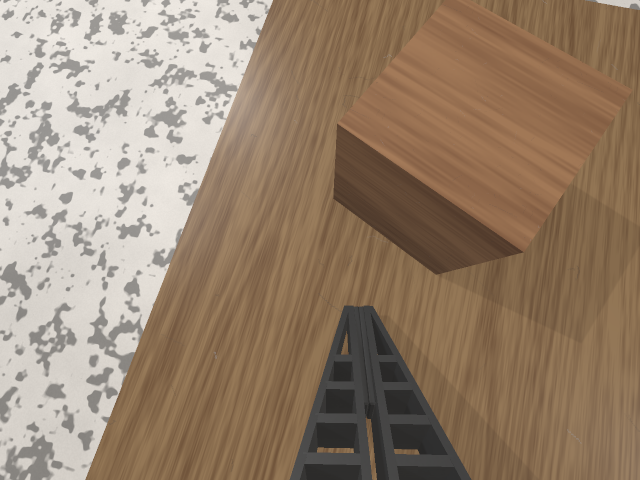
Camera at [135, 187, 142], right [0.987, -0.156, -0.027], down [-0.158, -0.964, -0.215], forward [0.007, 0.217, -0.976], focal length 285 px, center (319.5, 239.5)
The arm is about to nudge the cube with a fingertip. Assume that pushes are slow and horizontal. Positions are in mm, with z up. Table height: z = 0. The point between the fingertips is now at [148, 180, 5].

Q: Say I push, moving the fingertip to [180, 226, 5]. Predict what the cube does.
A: It slides along with almost no turn.

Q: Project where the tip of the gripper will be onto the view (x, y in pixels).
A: [403, 210]

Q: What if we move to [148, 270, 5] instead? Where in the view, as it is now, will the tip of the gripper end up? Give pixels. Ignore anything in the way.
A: [326, 141]
